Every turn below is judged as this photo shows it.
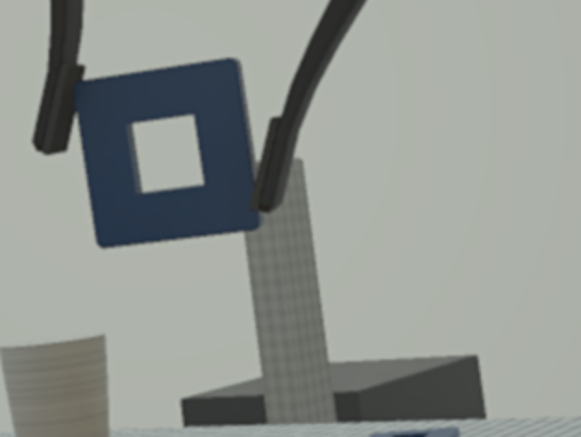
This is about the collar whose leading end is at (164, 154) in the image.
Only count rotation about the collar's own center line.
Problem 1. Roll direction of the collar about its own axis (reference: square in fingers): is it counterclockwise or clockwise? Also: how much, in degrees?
22° counterclockwise
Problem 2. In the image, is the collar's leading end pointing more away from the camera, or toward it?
Toward
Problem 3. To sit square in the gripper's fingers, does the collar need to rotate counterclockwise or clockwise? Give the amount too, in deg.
22° clockwise
